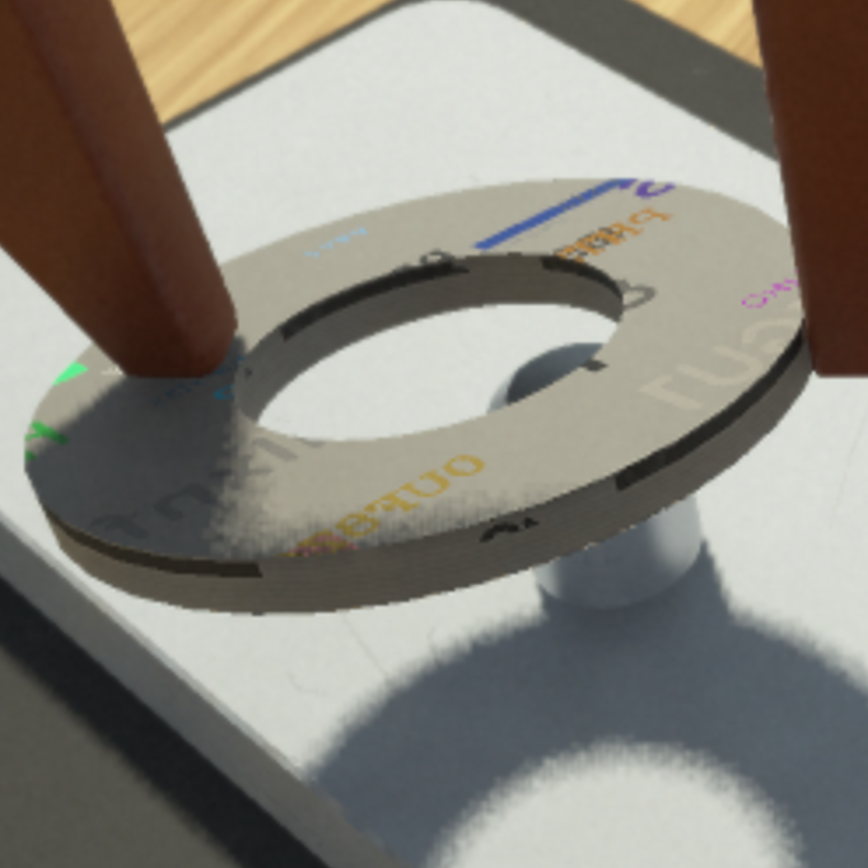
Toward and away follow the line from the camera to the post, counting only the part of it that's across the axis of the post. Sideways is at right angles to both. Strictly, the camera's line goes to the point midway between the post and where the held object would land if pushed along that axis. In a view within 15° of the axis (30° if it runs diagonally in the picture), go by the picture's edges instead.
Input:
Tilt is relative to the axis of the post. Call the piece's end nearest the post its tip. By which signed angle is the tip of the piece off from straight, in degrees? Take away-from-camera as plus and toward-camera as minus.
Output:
-15.5°

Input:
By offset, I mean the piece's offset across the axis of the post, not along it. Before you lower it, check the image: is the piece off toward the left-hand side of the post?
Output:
Yes

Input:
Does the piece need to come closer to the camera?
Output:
No.
